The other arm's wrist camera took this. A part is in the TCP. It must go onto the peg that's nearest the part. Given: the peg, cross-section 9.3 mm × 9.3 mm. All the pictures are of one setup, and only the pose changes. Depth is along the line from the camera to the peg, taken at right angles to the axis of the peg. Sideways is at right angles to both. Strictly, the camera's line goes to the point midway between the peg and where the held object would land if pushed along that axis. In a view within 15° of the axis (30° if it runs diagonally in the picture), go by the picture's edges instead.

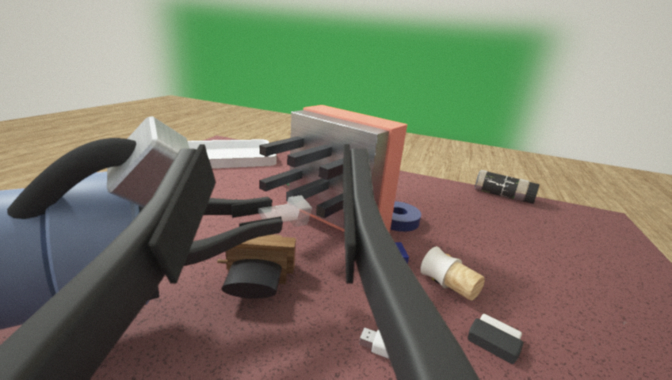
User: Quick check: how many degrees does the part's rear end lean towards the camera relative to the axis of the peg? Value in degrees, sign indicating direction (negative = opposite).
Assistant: -8.6
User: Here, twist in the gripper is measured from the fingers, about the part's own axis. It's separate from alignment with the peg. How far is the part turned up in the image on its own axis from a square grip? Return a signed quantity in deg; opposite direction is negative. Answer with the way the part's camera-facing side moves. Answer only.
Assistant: +1.5
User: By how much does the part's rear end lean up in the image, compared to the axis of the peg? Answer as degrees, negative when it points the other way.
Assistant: +13.5
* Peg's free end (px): (320, 211)
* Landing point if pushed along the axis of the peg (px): (321, 202)
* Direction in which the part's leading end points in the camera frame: [0.79, -0.09, 0.61]

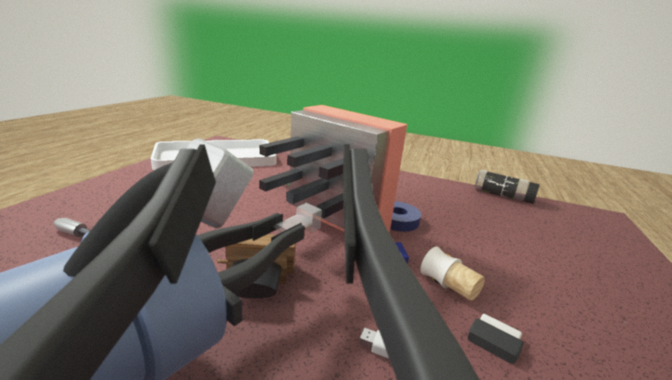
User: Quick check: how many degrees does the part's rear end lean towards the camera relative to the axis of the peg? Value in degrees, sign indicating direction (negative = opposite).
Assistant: 0.0
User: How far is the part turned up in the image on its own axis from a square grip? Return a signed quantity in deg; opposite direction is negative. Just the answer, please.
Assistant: 0.0
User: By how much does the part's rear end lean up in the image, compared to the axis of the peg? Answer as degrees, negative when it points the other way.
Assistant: 0.0
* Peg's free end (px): (320, 211)
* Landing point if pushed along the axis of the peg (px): (320, 211)
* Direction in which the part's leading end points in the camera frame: [0.62, -0.26, 0.74]

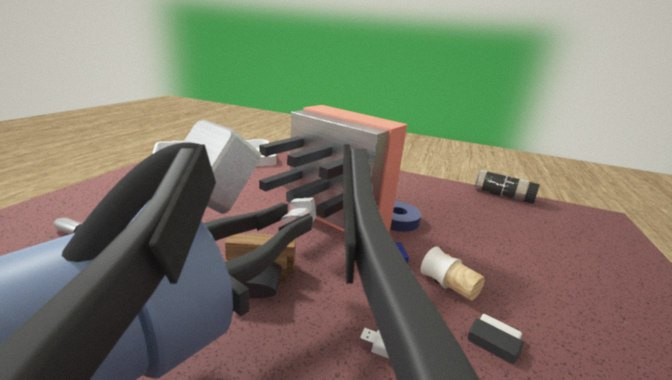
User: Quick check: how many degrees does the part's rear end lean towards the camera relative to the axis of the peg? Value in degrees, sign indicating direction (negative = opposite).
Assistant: +29.6
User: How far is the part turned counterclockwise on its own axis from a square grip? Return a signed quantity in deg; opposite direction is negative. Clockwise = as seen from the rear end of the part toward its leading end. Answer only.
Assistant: +18.8
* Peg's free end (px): (320, 211)
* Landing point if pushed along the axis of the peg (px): (315, 203)
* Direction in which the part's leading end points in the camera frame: [0.17, -0.16, 0.97]

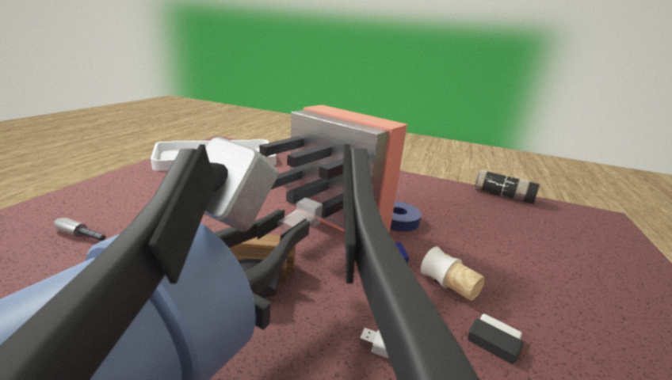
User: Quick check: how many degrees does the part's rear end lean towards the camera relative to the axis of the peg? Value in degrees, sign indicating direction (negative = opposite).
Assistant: +6.0
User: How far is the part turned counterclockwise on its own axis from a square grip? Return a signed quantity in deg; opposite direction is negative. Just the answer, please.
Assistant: 0.0
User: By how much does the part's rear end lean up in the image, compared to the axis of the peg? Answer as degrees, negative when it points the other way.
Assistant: -5.3
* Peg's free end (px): (320, 211)
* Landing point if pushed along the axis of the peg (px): (320, 206)
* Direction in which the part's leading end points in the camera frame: [0.50, -0.31, 0.81]

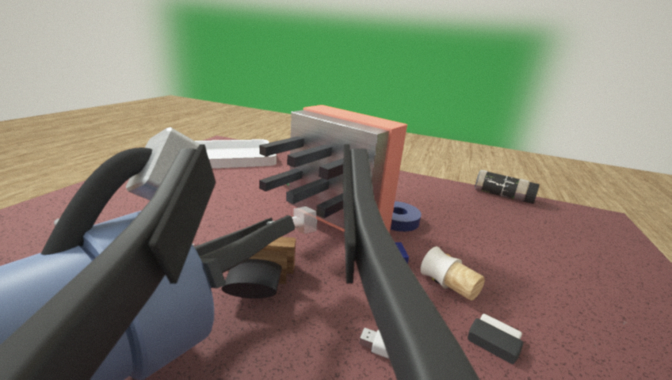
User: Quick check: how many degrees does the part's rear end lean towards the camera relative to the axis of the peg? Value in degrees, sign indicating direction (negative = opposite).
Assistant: -14.0
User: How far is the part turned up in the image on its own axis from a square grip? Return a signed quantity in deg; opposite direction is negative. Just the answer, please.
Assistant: -17.1
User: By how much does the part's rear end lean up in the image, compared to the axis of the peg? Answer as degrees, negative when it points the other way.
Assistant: +12.8
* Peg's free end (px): (320, 211)
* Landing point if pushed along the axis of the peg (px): (320, 213)
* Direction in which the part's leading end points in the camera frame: [0.84, -0.14, 0.53]

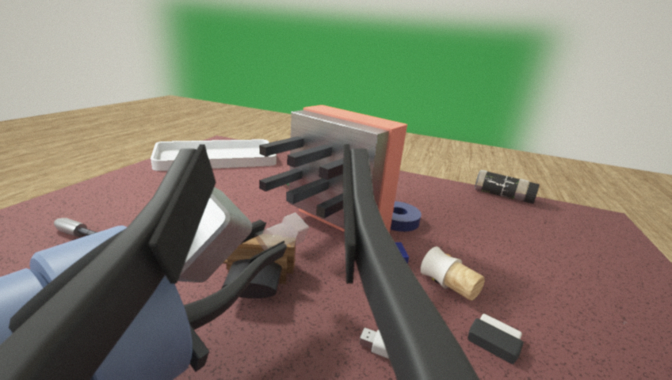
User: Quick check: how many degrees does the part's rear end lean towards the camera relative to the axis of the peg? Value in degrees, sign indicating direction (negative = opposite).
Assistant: -4.0
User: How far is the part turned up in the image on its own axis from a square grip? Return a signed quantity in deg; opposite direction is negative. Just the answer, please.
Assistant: +0.1
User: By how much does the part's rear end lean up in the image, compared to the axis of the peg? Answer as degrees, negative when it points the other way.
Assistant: +3.2
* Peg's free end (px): (320, 211)
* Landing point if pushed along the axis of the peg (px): (324, 214)
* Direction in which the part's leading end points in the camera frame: [0.69, -0.24, 0.69]

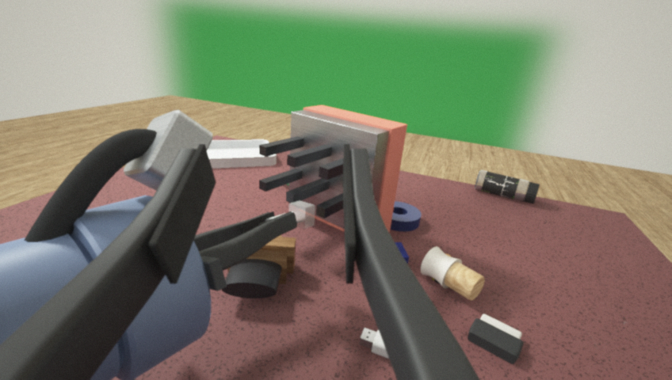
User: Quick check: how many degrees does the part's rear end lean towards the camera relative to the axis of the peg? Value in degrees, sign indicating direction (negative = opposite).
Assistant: +3.7
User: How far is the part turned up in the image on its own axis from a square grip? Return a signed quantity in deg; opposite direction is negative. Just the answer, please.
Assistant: -13.5
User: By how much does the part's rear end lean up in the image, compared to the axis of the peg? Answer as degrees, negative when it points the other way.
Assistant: +5.0
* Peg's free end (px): (320, 211)
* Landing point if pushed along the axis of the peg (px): (320, 206)
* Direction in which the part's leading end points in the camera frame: [0.61, -0.16, 0.78]

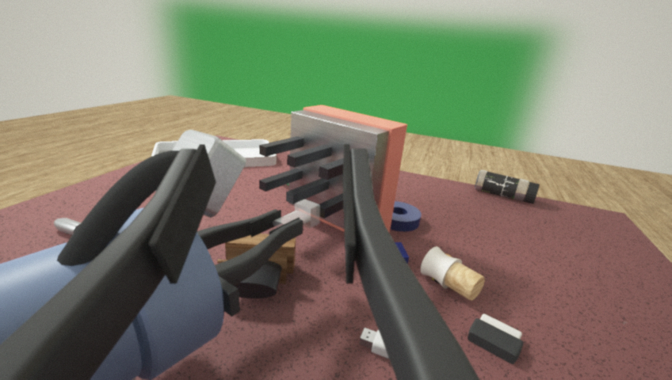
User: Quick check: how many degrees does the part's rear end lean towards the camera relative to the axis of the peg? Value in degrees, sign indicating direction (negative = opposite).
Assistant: 0.0
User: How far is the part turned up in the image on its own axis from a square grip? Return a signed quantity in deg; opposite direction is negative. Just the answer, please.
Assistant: 0.0
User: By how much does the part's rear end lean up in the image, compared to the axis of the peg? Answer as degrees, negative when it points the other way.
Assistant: 0.0
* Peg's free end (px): (320, 211)
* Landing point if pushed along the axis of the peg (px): (319, 207)
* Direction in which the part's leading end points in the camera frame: [0.62, -0.26, 0.74]
